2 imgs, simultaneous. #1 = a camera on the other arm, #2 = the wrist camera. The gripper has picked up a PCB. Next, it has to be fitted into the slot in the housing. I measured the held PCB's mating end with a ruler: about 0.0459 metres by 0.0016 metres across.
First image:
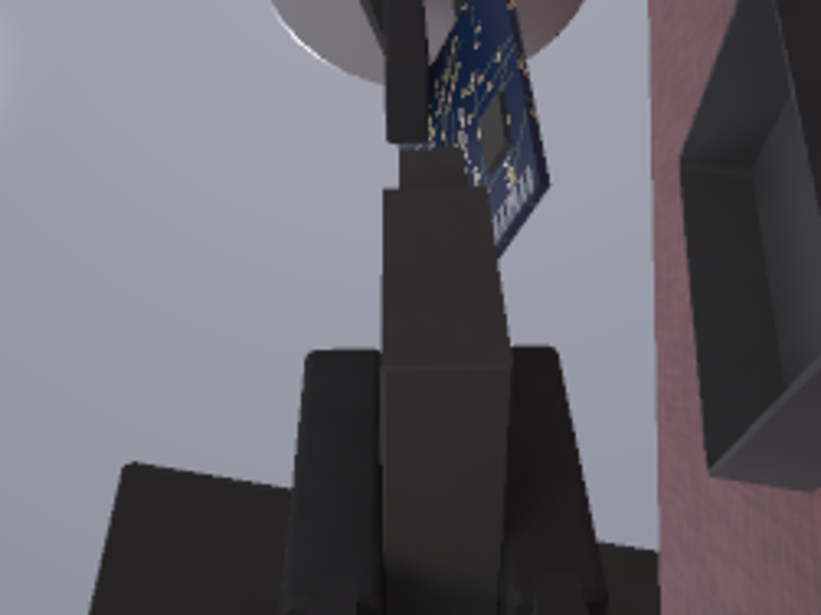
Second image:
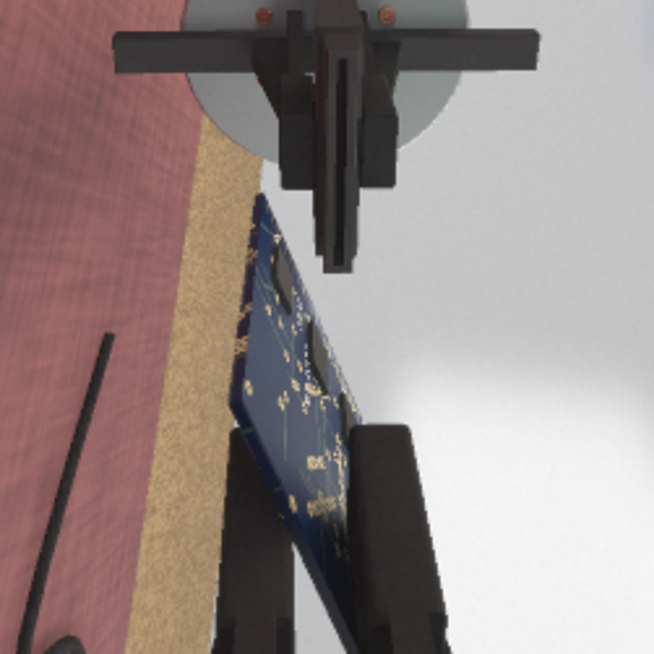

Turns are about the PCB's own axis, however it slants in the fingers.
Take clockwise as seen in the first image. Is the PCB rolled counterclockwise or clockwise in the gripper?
clockwise
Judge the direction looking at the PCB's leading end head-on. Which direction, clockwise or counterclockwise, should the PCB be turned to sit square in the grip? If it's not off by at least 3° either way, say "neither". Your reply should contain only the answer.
counterclockwise
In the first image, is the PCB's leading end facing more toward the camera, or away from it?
toward
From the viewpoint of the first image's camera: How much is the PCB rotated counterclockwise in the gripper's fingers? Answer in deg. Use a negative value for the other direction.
-21
